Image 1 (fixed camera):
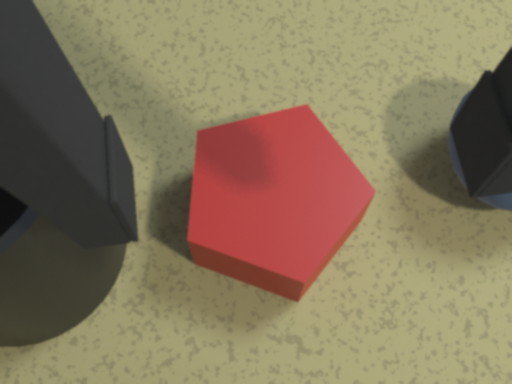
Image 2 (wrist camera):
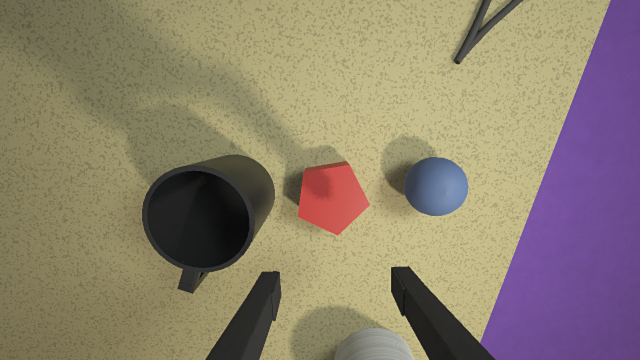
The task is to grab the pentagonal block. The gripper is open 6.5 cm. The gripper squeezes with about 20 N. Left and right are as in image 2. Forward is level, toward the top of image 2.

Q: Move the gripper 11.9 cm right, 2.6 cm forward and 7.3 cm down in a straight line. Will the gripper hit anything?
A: Yes.
